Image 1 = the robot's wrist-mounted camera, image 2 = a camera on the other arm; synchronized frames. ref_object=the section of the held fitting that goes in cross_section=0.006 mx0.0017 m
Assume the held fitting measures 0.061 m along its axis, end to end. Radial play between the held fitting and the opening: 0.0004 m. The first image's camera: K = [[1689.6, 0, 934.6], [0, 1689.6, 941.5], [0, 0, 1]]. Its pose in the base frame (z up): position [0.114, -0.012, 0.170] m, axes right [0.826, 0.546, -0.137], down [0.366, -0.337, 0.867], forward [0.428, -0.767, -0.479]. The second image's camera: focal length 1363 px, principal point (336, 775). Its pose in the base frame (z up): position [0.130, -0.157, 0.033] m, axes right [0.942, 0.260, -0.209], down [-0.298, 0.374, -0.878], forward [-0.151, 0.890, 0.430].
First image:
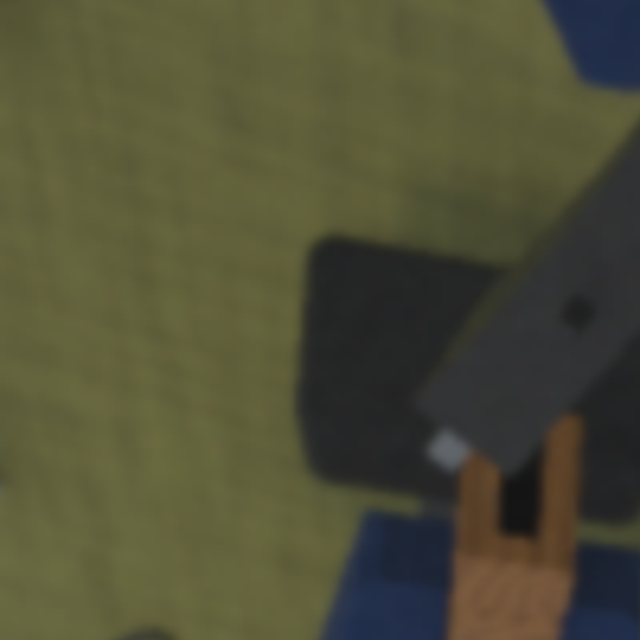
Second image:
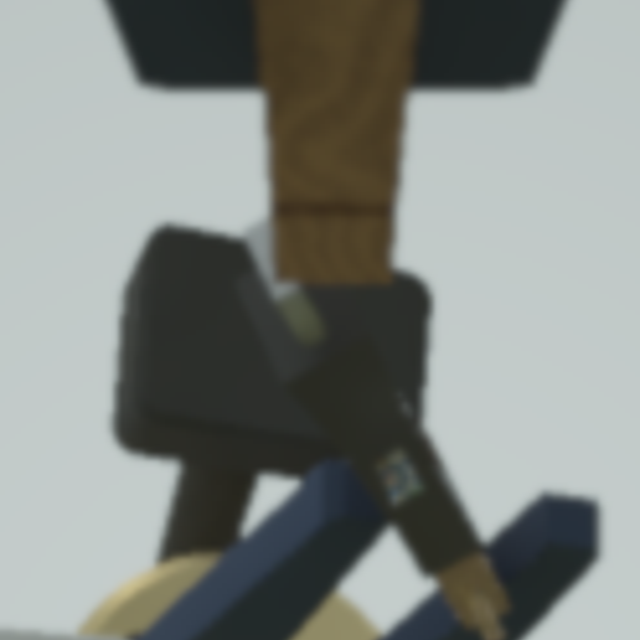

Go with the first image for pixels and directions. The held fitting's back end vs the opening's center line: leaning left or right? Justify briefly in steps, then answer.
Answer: Tip at (461, 428)
20 mm back along its center line: (601, 269)
If it were straight, that would be at (477, 233)
The difference has a component of 128.2 px right
At about 20.69 px/mm, that's 128.2 / 20.69 = 6.2 mm
Its back end leans asin(6.2 / 20) = 18° that way, so its tip points left
Final answer: Right

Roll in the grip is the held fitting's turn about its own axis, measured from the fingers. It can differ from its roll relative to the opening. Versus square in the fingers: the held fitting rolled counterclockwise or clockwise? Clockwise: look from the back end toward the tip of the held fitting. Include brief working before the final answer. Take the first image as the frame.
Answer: Across its tip, its midline runs from (448, 418) to (473, 437)
Square in the fingers, that would run from (447, 423) to (474, 432)
So it's rolled about 24° clockwise
Final answer: Clockwise

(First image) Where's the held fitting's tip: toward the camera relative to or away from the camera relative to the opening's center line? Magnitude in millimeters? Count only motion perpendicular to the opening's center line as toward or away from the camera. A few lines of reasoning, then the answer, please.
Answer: Tip at (461, 428), opening at (521, 486)
Gap along the axis ≈ 2.8 mm
Pushed straight in, it lands at (459, 449)
Its miss has a component of 24.4 px away from the camera
Scale that way ≈ 14.66 px/mm
Offset = 24.4 / 14.66 = 1.7 mm
Final answer: Away, 1.7 mm

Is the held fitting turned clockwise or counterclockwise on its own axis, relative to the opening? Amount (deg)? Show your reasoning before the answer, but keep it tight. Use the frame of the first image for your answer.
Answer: Across its tip, its midline runs from (448, 418) to (473, 437)
Matched to the opening, that would run from (447, 423) to (474, 432)
So it's rolled about 24° clockwise
Final answer: Clockwise, 24 deg
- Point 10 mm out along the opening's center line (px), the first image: (534, 407)
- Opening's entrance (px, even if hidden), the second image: (332, 204)
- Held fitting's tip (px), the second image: (269, 257)
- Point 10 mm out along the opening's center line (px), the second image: (331, 297)
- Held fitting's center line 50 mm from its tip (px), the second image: (449, 547)
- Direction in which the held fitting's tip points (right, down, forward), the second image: [-0.30, -0.20, -0.93]
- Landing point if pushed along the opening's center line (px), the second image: (268, 230)

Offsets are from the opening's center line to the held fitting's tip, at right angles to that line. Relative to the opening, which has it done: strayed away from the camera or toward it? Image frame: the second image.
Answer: toward

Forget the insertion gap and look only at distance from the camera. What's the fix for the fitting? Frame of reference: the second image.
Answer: Move it away from the camera.
